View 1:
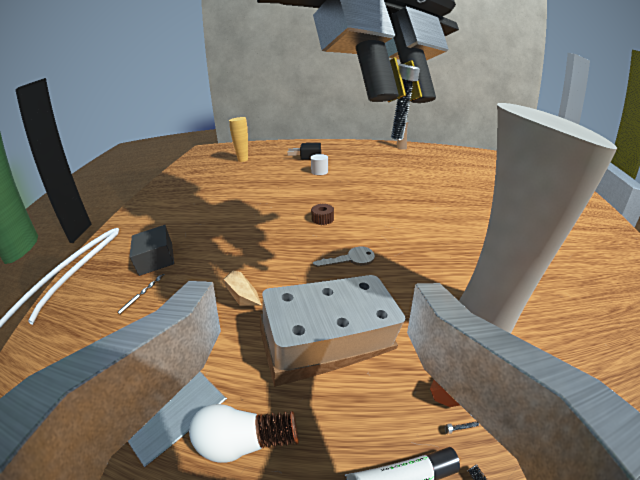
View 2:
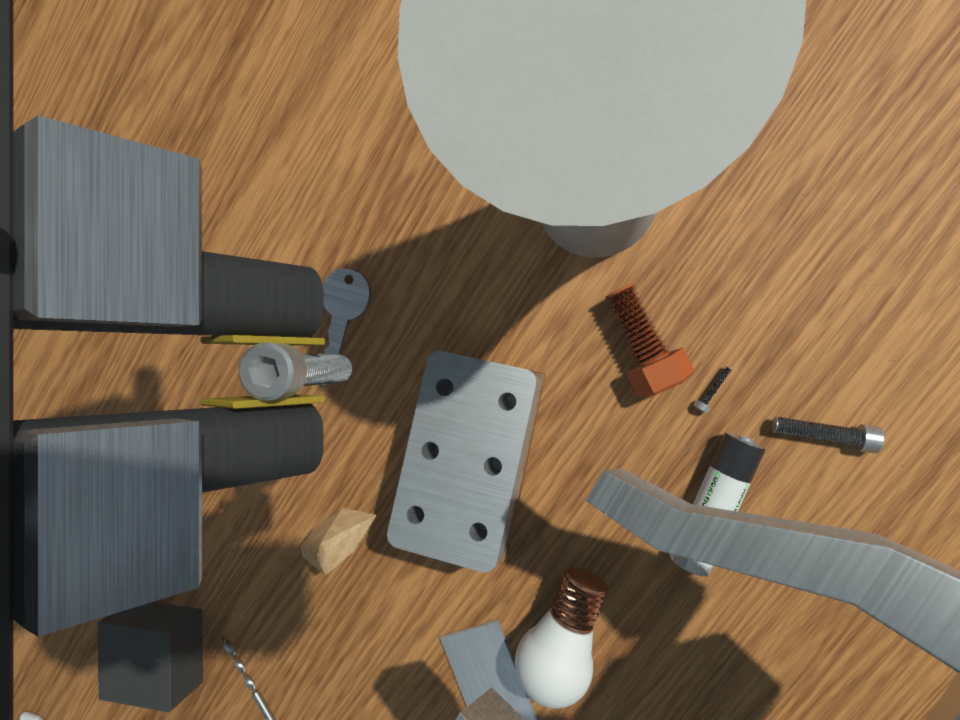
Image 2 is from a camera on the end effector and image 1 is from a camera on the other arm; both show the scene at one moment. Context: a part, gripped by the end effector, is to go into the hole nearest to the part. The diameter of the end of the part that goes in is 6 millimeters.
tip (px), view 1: (396, 138)
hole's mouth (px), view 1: (364, 286)
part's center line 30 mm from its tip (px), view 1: (407, 73)
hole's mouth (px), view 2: (444, 387)
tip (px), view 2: (339, 368)
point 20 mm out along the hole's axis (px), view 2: (430, 384)
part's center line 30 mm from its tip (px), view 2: (274, 371)
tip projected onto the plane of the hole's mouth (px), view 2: (435, 386)
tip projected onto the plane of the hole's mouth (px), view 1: (361, 282)
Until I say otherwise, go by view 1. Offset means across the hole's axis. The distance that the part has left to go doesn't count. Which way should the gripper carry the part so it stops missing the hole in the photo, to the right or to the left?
It should carry it to the right.
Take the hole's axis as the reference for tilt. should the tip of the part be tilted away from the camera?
no
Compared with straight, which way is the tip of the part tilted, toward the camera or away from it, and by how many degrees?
Away from the camera, 6°
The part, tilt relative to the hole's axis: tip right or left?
right
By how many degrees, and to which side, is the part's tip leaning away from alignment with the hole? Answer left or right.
2 degrees, right
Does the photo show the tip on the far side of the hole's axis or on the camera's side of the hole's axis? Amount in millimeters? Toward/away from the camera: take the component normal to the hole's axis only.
far side, 2.3 mm
